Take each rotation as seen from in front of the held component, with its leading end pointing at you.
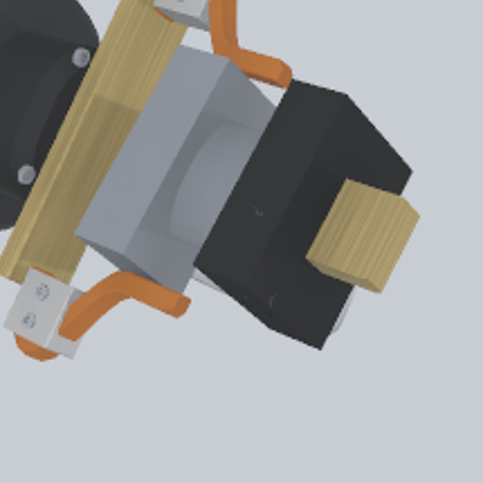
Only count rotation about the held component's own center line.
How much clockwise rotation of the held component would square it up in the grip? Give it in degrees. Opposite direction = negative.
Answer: -7.4

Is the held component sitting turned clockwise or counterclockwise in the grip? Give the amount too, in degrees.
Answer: 7.4 degrees clockwise
